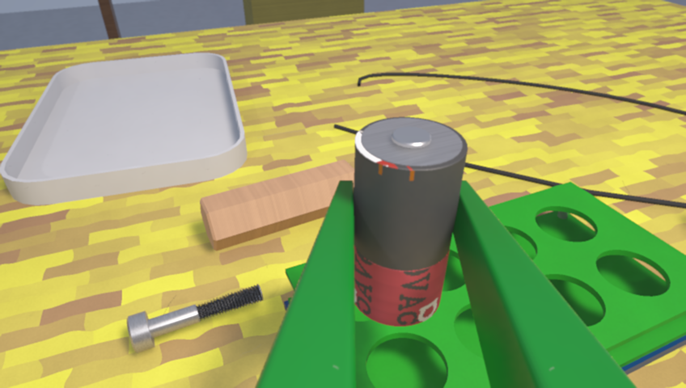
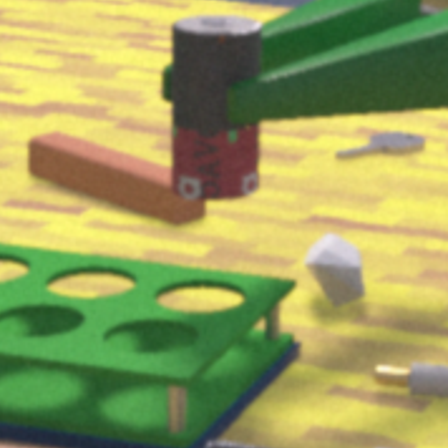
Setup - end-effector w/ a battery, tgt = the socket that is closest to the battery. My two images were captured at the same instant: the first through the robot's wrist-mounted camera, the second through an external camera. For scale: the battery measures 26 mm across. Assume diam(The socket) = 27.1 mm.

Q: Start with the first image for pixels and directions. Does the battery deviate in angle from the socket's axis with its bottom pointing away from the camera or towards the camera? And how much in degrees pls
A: 0°

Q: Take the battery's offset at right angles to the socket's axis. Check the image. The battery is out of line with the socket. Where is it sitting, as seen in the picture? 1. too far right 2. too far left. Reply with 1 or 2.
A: 2

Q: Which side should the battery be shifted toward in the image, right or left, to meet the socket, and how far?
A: Right, 6 mm

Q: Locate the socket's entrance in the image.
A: (406, 365)

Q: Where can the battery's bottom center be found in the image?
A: (395, 292)

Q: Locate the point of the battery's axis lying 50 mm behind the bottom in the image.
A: (410, 139)

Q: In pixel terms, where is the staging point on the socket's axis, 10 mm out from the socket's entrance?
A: (409, 346)

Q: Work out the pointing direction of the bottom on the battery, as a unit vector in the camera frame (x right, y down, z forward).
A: [-0.01, 0.82, 0.57]

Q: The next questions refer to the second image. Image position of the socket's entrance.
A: (200, 294)

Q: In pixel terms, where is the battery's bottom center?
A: (215, 189)

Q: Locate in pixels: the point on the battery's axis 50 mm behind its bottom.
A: (216, 23)

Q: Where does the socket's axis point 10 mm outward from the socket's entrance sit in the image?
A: (201, 262)

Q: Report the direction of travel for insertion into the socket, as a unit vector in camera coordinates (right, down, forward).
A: [-0.04, 0.99, 0.13]

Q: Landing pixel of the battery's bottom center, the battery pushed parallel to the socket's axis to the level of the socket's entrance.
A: (212, 299)

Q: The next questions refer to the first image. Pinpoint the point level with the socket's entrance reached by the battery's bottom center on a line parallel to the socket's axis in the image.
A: (389, 364)

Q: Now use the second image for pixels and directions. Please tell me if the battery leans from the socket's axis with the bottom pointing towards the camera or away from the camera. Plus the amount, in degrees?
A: Towards, 1°
